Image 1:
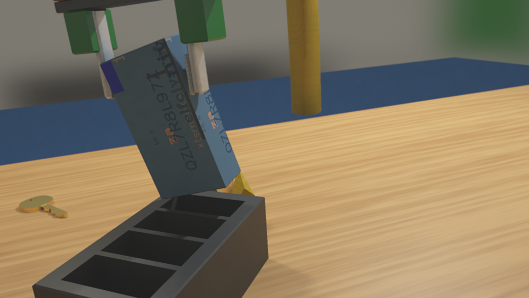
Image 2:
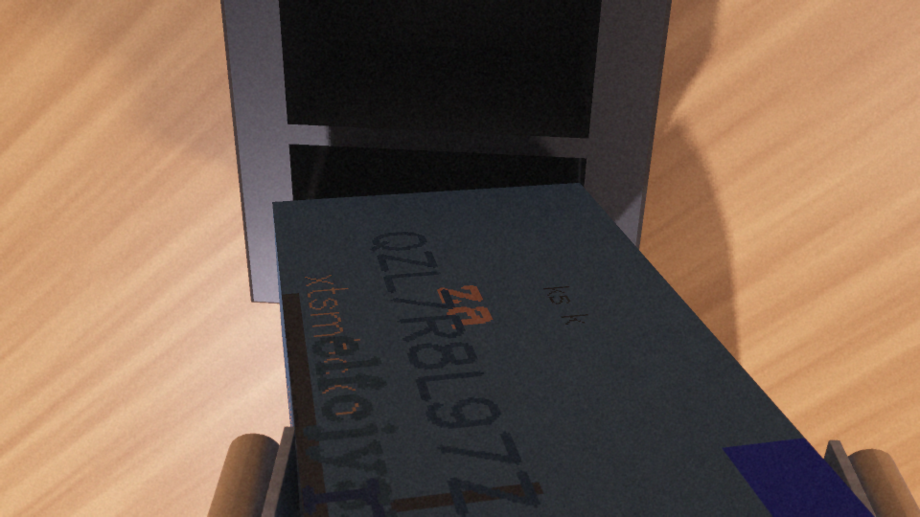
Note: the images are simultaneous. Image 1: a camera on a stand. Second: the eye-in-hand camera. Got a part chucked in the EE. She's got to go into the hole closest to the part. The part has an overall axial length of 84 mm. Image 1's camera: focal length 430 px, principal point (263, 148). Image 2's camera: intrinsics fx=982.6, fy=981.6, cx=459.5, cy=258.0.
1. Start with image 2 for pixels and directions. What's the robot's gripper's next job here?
Swing the part's back end 15° to the left and 7° further from the camera, pivoting on its tip. Shift the part 1.3 mm nearer to the camera. Then push it straight in.
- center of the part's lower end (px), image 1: (201, 186)
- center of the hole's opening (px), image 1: (202, 204)
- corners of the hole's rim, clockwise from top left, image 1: (159, 207), (178, 193), (245, 201), (229, 217)
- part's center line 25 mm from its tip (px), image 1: (185, 147)
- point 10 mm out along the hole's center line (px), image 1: (200, 188)
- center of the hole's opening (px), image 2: (436, 212)
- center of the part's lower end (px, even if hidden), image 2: (429, 254)
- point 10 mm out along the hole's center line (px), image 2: (430, 242)
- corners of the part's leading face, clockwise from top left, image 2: (277, 204), (573, 186), (565, 298), (285, 322)
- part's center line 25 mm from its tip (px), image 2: (464, 335)
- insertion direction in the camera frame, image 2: [0.07, -0.50, 0.86]
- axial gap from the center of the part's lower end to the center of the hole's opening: 11.2 mm
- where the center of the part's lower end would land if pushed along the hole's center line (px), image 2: (436, 219)
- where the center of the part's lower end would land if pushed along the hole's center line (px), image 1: (203, 203)
